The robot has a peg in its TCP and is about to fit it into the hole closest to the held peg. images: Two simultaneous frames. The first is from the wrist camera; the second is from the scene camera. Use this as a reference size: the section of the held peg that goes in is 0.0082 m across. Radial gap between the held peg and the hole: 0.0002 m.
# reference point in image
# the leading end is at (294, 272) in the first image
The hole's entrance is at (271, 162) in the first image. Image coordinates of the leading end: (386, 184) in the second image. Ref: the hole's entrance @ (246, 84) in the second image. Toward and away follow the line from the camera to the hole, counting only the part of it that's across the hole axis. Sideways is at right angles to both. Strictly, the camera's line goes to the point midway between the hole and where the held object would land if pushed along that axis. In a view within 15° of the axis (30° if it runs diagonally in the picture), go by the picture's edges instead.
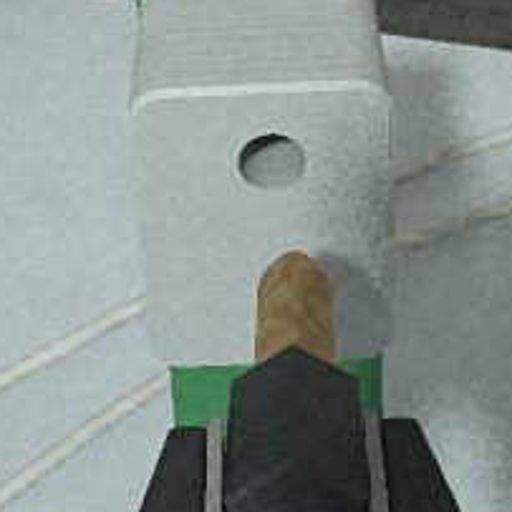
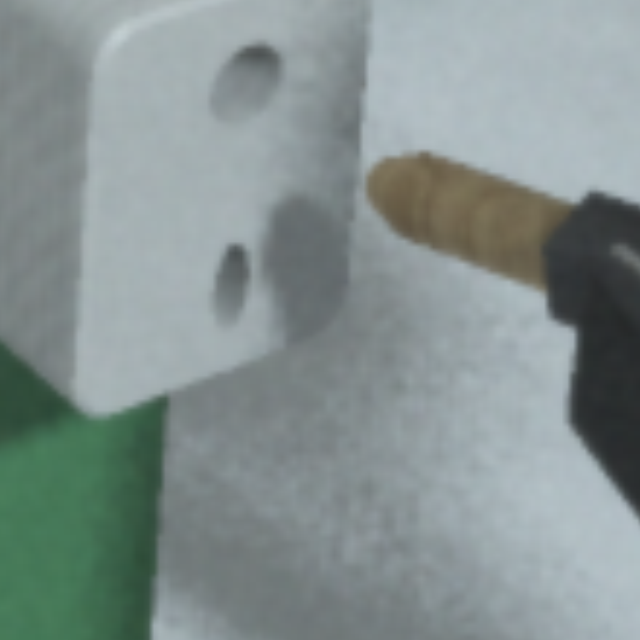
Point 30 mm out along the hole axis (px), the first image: (279, 338)
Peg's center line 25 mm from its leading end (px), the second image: (563, 249)
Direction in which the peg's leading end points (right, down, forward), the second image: [-0.50, -0.11, 0.86]
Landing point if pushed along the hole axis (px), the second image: (262, 91)
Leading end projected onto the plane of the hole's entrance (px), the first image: (288, 170)

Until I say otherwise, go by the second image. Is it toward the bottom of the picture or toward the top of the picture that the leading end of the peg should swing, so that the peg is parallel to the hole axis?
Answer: Up

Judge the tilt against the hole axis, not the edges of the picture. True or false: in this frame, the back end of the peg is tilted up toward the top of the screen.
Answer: True

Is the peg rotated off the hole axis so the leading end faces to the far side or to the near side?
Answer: Far side

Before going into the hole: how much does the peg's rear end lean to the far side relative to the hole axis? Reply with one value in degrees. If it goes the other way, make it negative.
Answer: -13

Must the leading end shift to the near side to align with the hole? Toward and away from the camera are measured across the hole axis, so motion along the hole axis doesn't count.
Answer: Yes

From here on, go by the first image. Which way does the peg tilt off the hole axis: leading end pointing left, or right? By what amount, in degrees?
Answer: Right, 1°

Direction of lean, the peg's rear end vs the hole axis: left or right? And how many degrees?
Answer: Left, 1°
